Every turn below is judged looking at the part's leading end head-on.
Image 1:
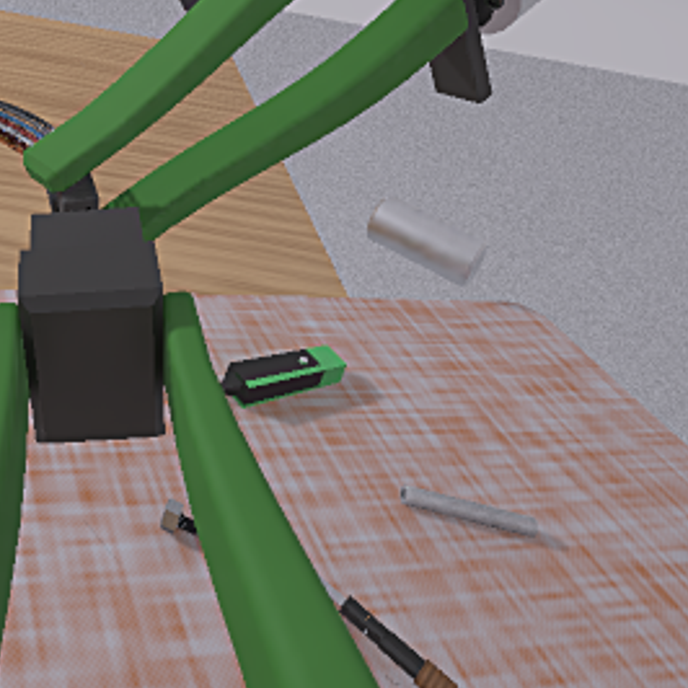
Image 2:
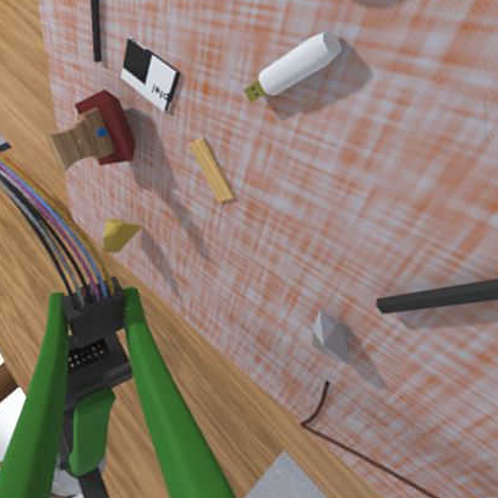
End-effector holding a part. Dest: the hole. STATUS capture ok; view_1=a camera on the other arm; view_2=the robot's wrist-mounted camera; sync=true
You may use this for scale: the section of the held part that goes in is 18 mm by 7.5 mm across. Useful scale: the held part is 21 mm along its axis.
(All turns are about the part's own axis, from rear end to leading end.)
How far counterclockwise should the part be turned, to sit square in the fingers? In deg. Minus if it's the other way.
20
